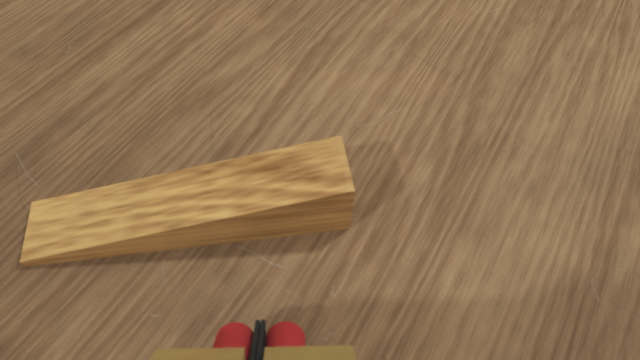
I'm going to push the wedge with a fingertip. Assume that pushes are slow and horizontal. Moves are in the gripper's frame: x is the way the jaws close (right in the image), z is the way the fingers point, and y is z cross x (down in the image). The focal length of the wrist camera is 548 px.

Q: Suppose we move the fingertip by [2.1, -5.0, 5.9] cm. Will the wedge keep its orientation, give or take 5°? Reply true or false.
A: false
